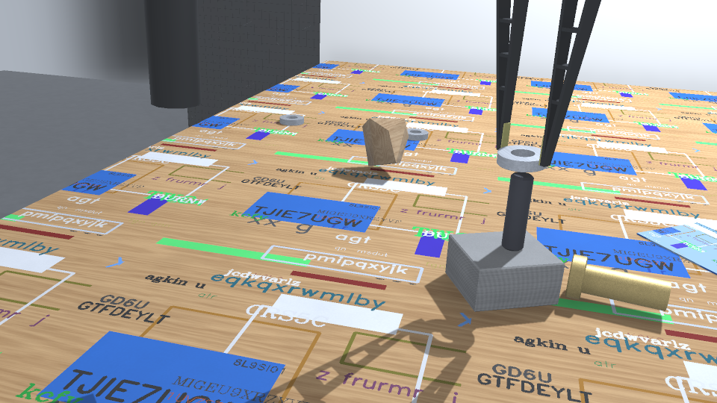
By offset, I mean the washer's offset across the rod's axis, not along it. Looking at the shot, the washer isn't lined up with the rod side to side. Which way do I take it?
Right

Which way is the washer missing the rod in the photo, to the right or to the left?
It's missing it to the left.

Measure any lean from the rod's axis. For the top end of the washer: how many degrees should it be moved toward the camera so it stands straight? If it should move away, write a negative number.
-2.8°

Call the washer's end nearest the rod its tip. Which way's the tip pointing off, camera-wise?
Away from the camera.

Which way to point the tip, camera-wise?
Toward the camera.

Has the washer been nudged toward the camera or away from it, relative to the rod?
Away from it

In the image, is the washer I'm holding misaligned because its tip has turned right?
Yes

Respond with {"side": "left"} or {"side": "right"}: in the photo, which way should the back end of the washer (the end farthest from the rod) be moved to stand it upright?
{"side": "right"}

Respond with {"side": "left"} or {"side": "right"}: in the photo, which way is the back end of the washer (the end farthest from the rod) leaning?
{"side": "left"}
